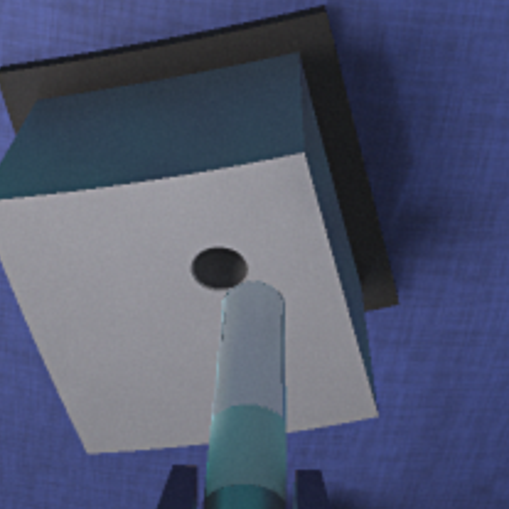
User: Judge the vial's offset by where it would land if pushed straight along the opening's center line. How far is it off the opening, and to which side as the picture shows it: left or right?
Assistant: 6.9 mm to the right
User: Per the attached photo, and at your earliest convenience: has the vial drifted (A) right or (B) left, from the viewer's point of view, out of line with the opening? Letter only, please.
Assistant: A
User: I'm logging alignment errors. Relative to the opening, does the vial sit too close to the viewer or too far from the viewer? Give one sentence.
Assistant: It sits too close to the viewer.
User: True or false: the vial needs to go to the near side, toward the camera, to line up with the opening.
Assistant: False
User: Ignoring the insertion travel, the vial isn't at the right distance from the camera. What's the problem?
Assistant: It's too close to the camera.
